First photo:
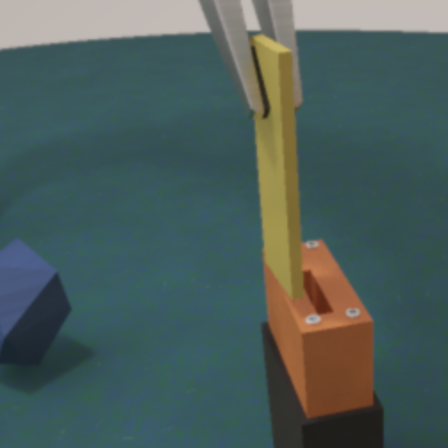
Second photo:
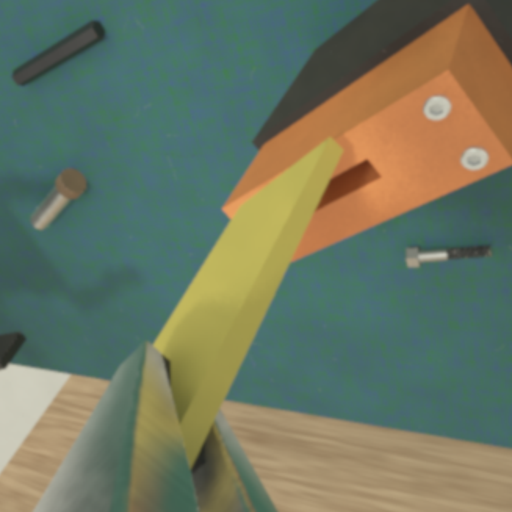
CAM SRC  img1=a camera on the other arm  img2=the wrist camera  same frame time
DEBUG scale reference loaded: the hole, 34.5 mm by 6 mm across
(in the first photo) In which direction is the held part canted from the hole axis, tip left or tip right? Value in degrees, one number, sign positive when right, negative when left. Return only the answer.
0.0
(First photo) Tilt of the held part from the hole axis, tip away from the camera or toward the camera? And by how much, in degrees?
0.0°
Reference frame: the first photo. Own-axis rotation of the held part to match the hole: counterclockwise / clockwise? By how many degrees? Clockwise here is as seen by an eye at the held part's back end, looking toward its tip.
5.3° clockwise
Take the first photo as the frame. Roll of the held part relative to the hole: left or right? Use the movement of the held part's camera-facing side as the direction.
right
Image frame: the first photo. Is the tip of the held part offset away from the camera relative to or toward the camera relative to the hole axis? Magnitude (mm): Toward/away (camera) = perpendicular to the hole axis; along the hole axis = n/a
1.1 mm toward
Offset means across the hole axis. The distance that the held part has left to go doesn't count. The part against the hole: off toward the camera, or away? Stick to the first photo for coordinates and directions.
toward the camera
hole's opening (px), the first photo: [313, 291]
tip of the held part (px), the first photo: [284, 279]
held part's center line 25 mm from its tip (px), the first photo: [279, 216]
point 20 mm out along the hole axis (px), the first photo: [311, 242]
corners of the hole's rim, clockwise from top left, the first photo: [295, 272], [310, 269], [334, 312], [317, 315]
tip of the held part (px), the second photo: [287, 179]
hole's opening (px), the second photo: [317, 198]
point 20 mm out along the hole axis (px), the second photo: [294, 245]
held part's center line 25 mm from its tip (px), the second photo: [252, 242]
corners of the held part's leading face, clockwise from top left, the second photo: [240, 205], [330, 136], [343, 149], [251, 216]
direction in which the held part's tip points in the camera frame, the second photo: [0.44, -0.66, 0.61]
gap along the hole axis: 6.4 mm
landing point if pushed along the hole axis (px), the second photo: [295, 166]
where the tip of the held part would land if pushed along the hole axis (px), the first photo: [285, 294]
